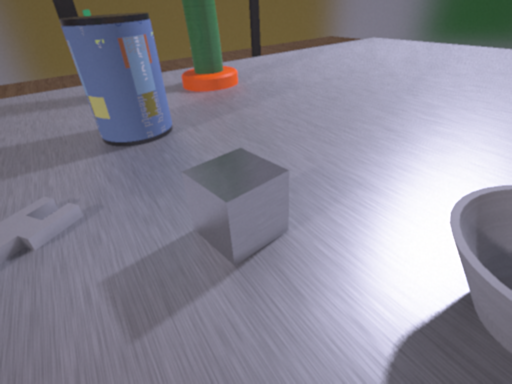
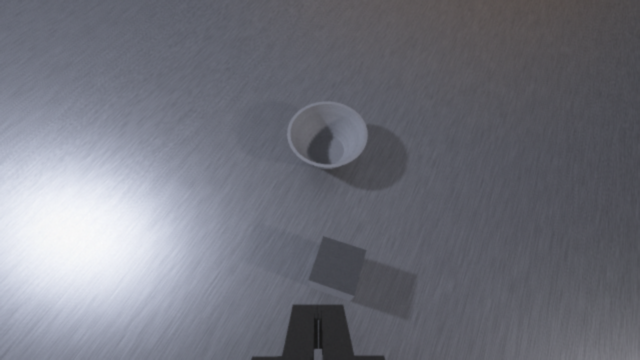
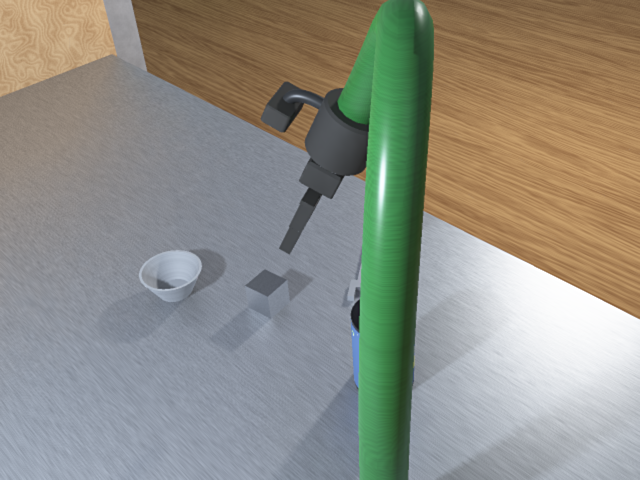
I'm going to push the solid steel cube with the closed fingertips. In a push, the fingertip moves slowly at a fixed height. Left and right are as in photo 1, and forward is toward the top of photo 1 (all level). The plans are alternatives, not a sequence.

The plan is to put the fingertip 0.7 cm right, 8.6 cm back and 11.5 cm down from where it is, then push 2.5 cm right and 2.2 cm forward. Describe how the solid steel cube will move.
It slides, and turns counterclockwise by about 10° (seen from above).

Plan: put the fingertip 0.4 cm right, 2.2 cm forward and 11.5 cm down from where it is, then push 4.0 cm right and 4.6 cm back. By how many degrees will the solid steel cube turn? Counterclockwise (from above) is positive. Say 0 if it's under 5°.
-31

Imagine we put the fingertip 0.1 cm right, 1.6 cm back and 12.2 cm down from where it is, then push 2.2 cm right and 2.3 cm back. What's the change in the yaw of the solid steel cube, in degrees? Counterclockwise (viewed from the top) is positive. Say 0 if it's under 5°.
19

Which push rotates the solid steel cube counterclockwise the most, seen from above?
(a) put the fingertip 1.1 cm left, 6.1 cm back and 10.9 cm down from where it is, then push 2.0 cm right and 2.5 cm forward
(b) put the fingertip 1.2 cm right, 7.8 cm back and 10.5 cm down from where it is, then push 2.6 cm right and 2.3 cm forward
(b)

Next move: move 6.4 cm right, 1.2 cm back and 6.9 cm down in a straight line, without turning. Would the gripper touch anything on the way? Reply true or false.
false

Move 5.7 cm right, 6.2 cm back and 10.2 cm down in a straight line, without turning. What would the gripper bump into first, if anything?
The solid steel cube
